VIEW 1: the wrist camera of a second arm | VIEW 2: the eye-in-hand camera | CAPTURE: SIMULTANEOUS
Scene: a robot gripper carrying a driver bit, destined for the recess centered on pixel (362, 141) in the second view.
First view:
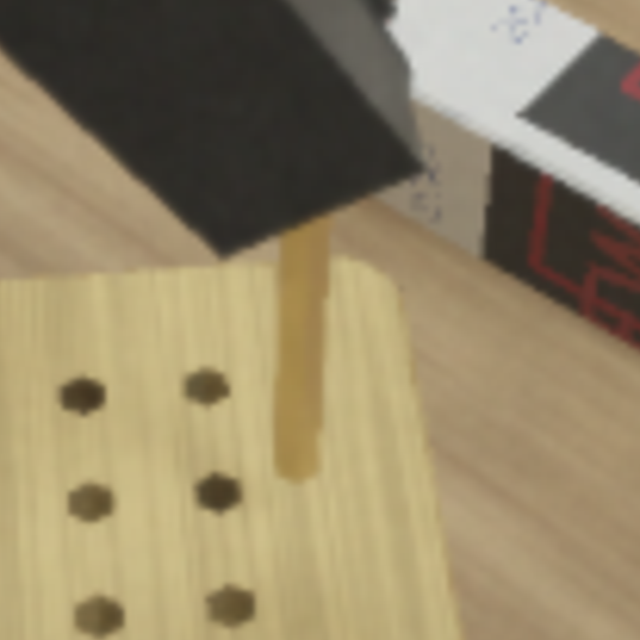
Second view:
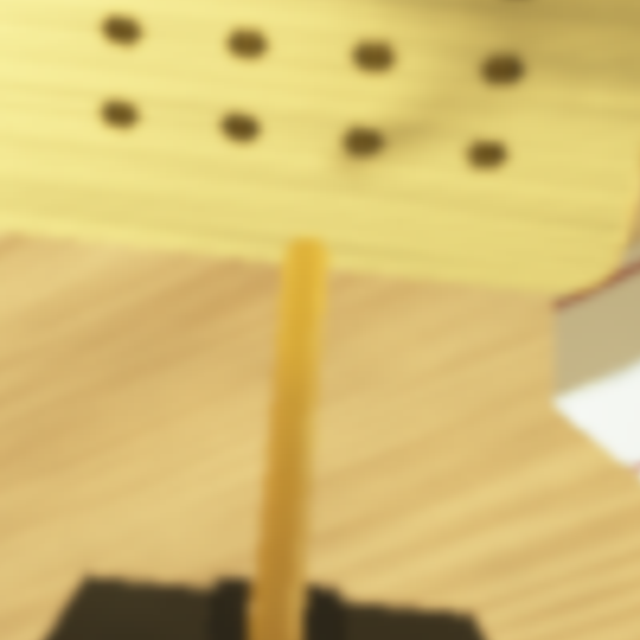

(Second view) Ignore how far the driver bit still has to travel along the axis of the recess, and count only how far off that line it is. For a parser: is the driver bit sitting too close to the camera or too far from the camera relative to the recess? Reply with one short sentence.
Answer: It is too far from the camera.

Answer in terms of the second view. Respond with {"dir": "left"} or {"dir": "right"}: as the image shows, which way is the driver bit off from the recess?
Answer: {"dir": "left"}

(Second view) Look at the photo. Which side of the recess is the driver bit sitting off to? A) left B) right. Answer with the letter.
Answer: A

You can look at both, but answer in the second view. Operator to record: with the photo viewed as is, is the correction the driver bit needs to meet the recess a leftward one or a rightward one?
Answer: Rightward
